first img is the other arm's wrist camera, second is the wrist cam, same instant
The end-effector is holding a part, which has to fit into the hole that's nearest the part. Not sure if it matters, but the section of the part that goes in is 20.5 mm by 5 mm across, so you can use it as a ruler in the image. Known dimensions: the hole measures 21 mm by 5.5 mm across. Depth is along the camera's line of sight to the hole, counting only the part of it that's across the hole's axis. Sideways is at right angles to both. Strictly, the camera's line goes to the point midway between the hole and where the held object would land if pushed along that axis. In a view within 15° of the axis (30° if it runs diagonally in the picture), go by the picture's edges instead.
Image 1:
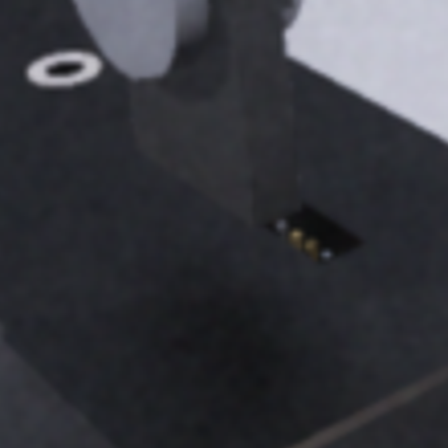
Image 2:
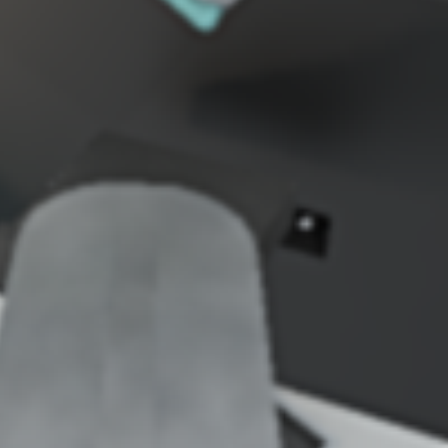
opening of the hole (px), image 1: (279, 210)
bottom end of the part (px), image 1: (216, 180)
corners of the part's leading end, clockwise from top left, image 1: (135, 152), (180, 135), (303, 211), (256, 231)
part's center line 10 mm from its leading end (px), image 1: (205, 81)
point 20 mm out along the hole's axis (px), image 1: (263, 22)
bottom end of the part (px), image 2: (196, 175)
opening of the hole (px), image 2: (234, 210)
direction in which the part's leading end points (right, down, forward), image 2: [0.42, -0.57, 0.71]
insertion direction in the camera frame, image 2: [0.44, -0.56, 0.70]
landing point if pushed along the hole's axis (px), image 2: (224, 143)
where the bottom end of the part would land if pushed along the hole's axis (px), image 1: (223, 246)

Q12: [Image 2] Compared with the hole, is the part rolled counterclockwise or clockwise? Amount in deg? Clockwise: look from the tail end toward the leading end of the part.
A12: 0°

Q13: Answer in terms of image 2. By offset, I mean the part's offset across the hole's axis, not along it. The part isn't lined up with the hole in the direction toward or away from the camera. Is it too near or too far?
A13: Too near

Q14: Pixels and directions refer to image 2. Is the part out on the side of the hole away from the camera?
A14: No

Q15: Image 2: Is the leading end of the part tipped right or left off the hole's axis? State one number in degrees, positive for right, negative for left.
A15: -1

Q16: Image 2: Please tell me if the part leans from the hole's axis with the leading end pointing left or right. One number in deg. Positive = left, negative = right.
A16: 1

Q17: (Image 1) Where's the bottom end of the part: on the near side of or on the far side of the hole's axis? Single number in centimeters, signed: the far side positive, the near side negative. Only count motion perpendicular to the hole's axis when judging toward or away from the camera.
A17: -0.54

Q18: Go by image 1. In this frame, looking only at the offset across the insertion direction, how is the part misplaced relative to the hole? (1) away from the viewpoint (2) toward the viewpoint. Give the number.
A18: 2

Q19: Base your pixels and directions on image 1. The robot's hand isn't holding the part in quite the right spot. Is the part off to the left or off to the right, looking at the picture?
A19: It's off to the left.

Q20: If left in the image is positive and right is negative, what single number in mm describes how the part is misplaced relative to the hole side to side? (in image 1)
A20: +5.7 mm
